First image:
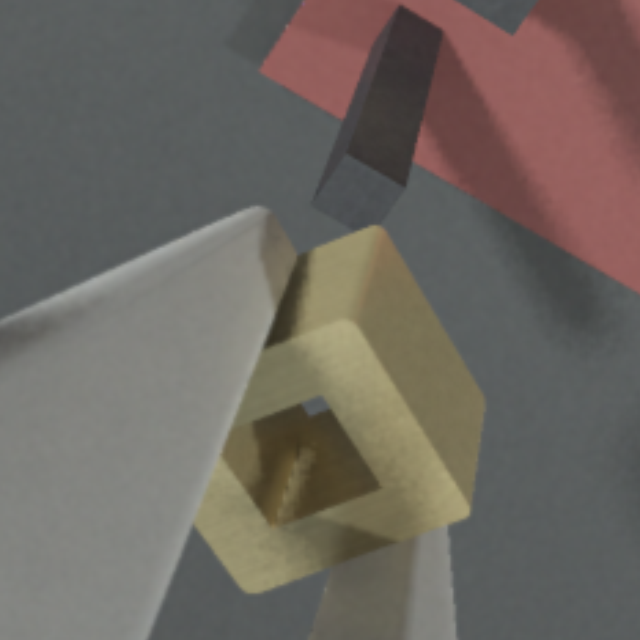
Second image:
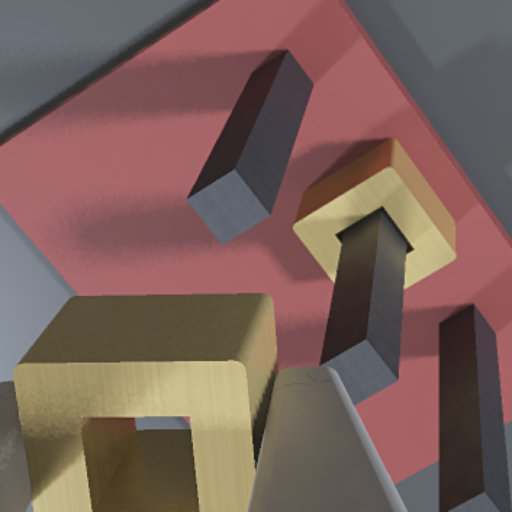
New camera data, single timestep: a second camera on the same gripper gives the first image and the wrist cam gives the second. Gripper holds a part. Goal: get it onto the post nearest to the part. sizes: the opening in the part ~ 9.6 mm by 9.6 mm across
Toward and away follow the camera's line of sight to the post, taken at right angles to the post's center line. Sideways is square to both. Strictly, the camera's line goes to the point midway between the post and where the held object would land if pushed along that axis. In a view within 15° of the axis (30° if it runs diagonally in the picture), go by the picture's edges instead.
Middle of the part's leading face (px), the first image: (331, 355)
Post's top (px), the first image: (358, 197)
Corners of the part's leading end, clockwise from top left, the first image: (167, 306), (381, 220), (489, 403), (286, 479)
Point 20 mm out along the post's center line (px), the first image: (328, 292)
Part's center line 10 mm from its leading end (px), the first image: (305, 434)
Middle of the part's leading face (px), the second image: (179, 386)
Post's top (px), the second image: (228, 207)
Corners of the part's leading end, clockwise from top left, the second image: (66, 294), (273, 291), (287, 473), (90, 475)
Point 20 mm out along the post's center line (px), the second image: (195, 284)
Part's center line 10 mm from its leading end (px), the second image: (150, 444)
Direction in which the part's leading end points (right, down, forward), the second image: [0.03, -0.27, 0.96]
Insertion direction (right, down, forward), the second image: [0.00, -0.33, 0.95]
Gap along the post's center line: 34.3 mm
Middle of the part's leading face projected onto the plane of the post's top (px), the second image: (238, 232)
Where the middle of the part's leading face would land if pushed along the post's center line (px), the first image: (382, 177)
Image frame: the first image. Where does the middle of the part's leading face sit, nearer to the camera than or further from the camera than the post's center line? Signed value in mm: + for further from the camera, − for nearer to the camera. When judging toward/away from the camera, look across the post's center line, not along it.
-3.0
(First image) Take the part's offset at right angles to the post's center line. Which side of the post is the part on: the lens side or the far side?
the lens side
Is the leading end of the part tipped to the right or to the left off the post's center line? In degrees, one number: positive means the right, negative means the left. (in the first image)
1
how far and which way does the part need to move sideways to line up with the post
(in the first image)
1.9 mm left
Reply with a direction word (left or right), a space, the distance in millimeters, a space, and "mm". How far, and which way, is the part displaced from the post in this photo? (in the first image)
right 1.9 mm
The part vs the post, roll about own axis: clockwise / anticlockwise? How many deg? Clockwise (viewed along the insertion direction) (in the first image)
Clockwise, 31°
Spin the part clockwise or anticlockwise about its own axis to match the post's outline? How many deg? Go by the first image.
Anticlockwise, 31°
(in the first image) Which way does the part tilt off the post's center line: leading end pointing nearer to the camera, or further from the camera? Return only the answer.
Nearer
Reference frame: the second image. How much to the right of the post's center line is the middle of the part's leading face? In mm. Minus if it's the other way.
2.3
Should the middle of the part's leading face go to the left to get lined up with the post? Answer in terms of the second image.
Yes
